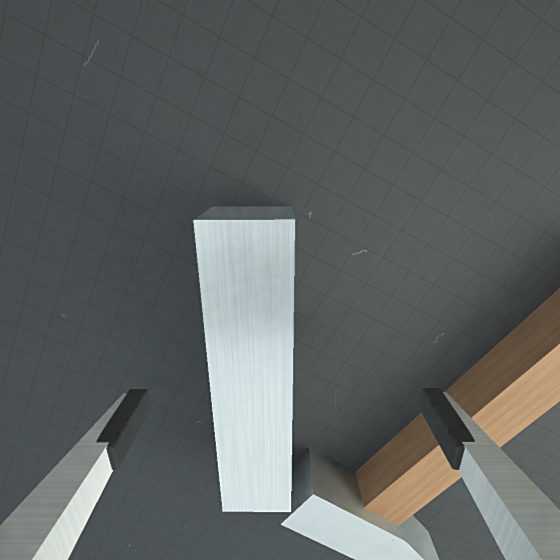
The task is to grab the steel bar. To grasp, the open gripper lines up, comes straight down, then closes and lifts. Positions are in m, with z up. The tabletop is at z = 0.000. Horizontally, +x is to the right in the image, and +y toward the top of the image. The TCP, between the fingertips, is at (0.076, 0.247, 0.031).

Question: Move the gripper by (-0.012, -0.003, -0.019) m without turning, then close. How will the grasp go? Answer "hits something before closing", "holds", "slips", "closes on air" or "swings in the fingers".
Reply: holds

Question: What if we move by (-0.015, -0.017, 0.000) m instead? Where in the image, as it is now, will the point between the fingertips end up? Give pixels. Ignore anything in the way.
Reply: (247, 431)
